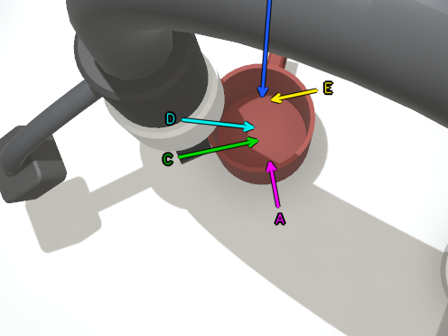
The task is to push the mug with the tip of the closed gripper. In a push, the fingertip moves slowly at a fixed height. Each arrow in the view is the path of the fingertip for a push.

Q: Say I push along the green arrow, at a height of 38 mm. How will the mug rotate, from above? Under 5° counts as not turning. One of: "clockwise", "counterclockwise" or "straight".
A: counterclockwise
